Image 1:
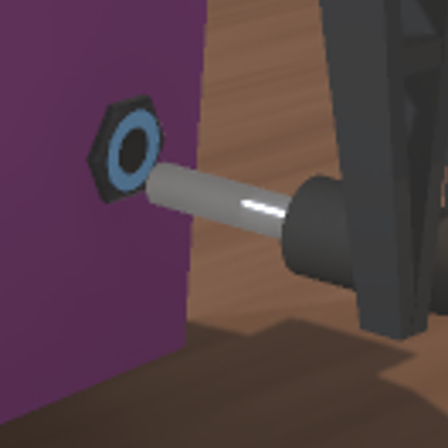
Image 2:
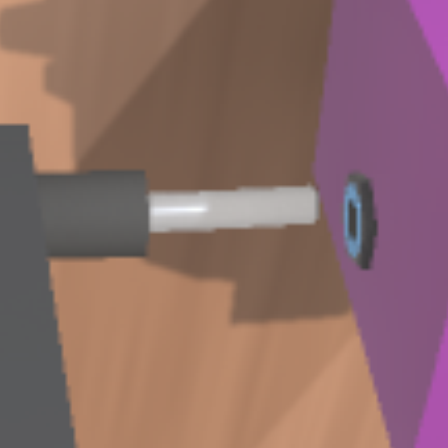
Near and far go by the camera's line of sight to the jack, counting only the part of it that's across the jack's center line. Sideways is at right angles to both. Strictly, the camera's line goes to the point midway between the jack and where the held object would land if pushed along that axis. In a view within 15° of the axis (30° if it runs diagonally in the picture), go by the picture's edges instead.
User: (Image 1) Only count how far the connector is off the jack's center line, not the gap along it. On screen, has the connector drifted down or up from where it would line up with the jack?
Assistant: Down

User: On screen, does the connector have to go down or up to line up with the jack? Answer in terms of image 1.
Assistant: Up
